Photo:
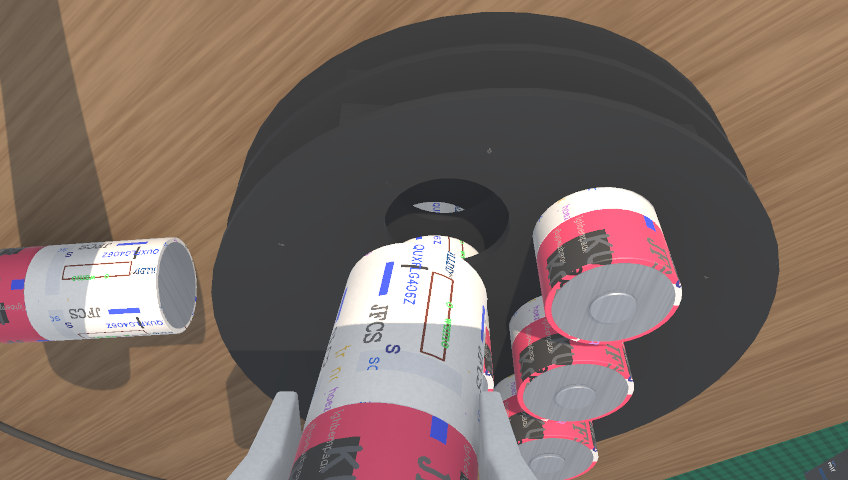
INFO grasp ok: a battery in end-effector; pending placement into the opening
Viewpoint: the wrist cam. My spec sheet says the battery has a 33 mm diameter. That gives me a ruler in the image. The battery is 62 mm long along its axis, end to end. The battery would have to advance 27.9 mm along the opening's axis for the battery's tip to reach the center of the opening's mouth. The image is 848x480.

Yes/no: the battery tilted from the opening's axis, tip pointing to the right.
Yes
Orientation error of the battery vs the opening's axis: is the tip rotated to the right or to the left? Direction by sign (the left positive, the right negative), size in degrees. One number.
-6
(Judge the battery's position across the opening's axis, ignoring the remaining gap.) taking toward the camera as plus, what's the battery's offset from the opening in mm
+4.2 mm
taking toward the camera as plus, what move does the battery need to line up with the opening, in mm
-4.2 mm
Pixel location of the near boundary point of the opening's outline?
(447, 178)
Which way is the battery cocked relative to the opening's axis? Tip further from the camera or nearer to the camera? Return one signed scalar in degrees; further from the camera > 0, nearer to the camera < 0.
7
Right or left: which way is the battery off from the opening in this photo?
It's off to the left.
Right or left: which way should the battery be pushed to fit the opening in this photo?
It should be pushed to the right.
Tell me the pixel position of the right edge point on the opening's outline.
(510, 225)
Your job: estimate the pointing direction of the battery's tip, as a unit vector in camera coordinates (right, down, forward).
[0.11, -0.61, 0.78]
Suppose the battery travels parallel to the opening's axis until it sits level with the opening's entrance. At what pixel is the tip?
(417, 215)
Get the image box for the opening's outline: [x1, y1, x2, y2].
[384, 178, 510, 269]
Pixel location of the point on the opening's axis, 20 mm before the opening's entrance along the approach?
(449, 283)
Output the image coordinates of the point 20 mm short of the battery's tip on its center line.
(405, 361)
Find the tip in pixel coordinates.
(416, 297)
